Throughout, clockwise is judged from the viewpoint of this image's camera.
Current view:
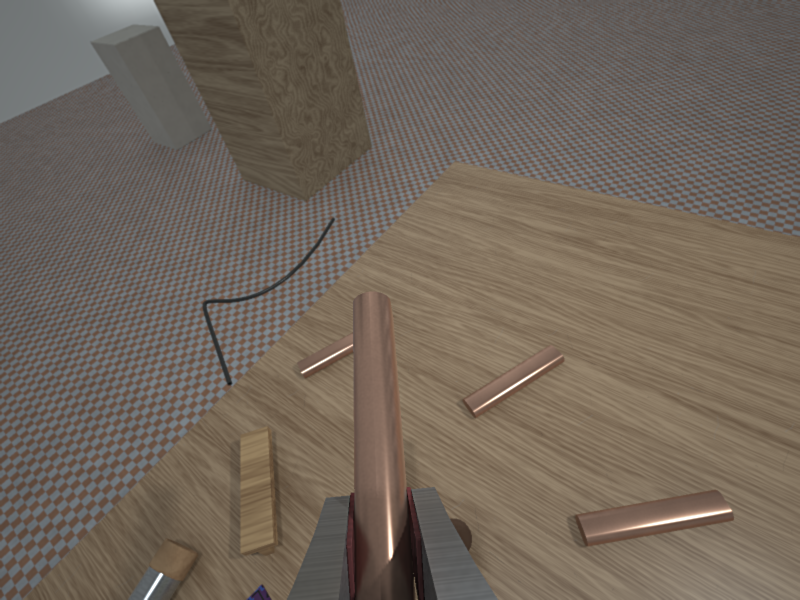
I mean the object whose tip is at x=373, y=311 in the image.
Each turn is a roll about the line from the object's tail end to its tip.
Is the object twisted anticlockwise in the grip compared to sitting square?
Yes

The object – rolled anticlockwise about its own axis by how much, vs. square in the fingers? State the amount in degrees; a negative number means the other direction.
+6
